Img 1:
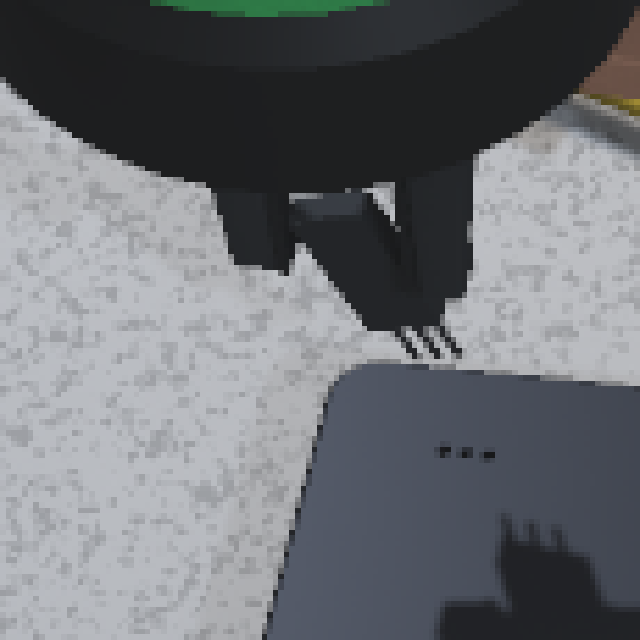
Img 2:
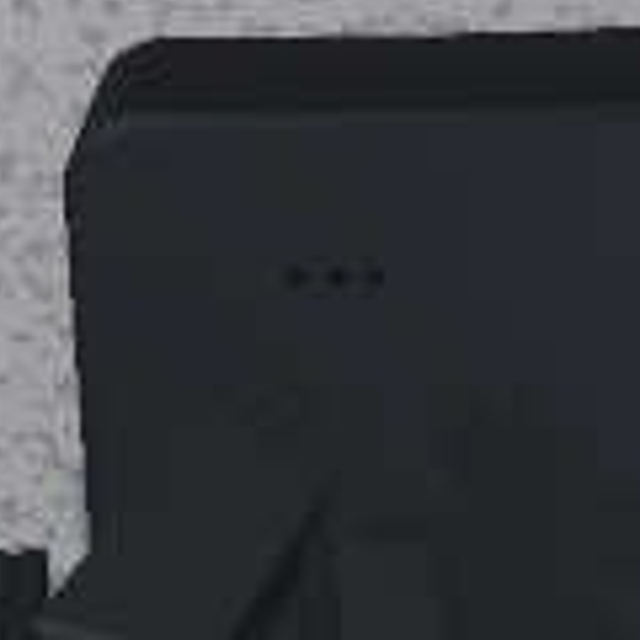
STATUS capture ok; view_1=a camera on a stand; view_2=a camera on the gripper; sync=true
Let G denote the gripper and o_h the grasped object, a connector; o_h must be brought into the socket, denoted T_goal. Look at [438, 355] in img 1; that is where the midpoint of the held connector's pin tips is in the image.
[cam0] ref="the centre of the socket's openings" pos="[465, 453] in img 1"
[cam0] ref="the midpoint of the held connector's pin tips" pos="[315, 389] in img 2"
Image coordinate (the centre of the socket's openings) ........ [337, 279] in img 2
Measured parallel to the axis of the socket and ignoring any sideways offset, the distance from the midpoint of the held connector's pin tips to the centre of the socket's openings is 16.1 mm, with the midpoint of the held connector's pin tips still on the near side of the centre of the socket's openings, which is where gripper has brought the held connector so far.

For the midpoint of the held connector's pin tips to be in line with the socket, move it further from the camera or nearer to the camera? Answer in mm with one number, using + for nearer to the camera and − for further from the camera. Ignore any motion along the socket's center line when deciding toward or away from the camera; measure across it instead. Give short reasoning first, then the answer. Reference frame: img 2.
Img 2: tip at [315, 389], socket at [337, 279]
Img 1: tip at [438, 355], socket at [465, 453]
Let g be the gap along the axis, d the offset away from img 2's camera, and s the offset to the right in img 2
s ≈ -0.8 mm
In img 2 it looks 6.5 mm out along the axis: 0.5 g + 0.87 d + 0.01 s = 6.5
In img 1 it looks 10.9 mm out along the axis: 0.58 g - 0.71 d - 0.4 s = 10.9
Solving: g = 16.1 mm, d = -1.8 mm
Final answer: -1.8
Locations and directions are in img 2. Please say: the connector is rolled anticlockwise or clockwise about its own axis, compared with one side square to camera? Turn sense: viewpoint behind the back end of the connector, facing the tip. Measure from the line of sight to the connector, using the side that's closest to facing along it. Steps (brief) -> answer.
Across its tip, its midline runs from [264, 381] to [367, 397]
Square to the camera, that would run from [269, 363] to [361, 416]
So it's rolled about 27° anticlockwise
Final answer: Anticlockwise
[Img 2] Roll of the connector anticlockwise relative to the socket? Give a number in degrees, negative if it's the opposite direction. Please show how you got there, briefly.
Across its tip, its midline runs from [264, 381] to [367, 397]
Matched to the socket, that would run from [264, 381] to [367, 397]
So it's rolled about 0°
Final answer: 0
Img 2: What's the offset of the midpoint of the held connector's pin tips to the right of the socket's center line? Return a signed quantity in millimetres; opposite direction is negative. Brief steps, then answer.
Tip at [315, 389], socket at [337, 279]
Gap along the axis ≈ 16.1 mm
Pushed straight in, it lands at [325, 256]
Its miss has a component of 13.4 px to the left
Scale that way ≈ 15.76 px/mm
Offset = 13.4 / 15.76 = 0.9 mm
Final answer: -0.9
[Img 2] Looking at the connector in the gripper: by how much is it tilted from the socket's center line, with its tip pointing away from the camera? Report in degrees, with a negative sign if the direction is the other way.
-1
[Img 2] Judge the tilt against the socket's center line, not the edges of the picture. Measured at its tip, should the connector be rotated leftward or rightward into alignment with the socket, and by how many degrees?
Leftward, 16°
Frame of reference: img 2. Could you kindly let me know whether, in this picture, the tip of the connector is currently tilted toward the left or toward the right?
The tip is tilted toward the right.
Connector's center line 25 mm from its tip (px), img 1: [331, 212]
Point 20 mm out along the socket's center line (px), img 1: [435, 348]
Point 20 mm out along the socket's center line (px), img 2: [326, 453]
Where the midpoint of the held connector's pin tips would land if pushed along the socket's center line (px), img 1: [462, 439]
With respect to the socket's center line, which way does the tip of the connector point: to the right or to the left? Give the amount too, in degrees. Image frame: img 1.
Right, 15°
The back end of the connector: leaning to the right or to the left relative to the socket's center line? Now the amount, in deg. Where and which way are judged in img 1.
Left, 15°
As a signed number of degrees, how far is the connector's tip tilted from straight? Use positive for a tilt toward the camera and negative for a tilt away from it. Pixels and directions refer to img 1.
+8°
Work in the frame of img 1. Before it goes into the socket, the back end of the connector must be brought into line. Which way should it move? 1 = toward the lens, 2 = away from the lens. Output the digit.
1
